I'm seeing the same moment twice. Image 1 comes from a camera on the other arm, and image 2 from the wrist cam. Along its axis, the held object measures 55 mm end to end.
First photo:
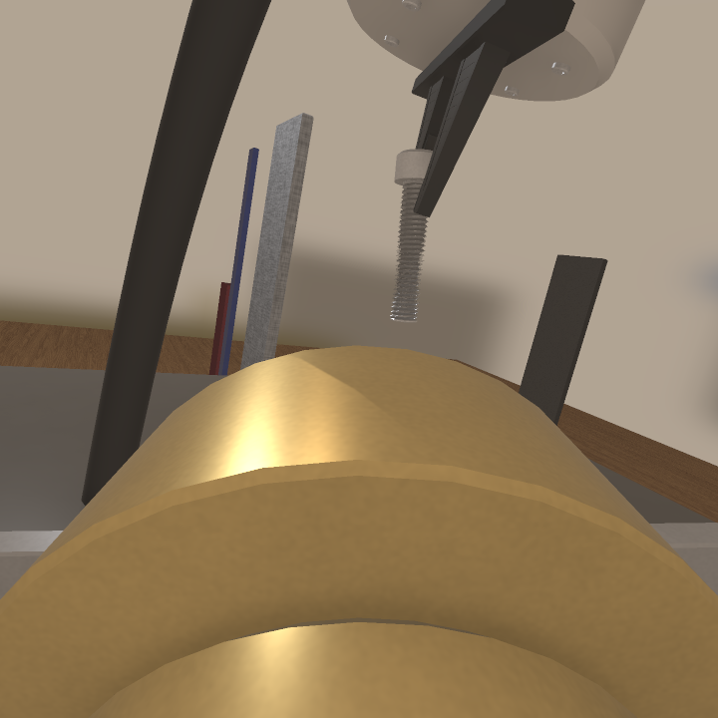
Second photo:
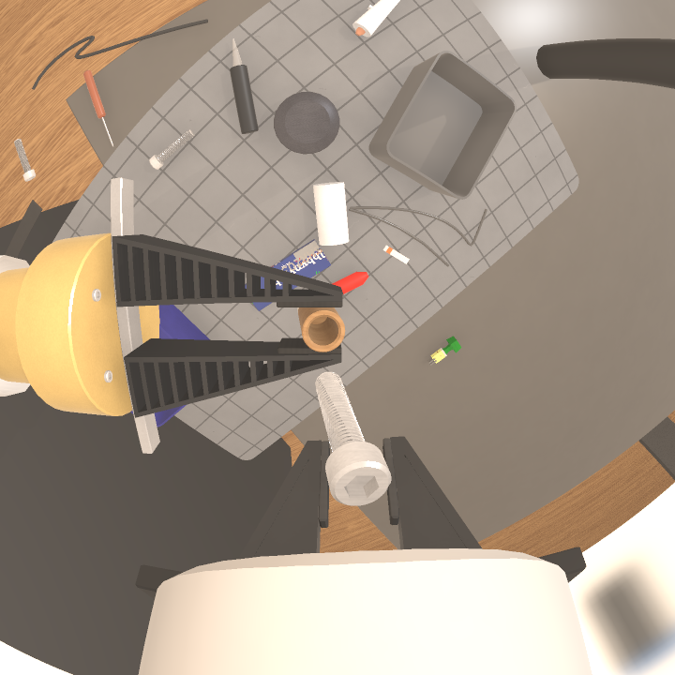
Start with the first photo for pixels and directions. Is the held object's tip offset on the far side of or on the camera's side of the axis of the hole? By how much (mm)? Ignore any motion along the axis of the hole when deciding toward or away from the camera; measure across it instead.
far side, 1.5 mm
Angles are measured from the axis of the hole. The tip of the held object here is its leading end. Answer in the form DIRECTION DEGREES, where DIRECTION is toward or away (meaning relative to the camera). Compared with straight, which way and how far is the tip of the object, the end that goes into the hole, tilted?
toward 2
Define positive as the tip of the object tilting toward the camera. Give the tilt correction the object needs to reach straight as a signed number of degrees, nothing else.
-2
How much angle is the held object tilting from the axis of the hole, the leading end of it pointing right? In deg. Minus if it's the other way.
-4
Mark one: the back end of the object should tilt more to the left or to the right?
left
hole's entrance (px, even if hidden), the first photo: [356, 350]
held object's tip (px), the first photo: [403, 321]
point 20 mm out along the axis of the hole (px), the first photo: [357, 293]
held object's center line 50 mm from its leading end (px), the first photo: [418, 170]
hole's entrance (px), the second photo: [323, 331]
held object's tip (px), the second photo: [328, 382]
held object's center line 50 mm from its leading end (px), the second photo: [357, 474]
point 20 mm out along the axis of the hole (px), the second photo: [330, 349]
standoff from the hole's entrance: 10.6 mm
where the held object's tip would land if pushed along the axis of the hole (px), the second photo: [324, 371]
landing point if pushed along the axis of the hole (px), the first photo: [402, 350]
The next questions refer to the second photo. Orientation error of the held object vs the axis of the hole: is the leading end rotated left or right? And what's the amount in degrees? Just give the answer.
0°
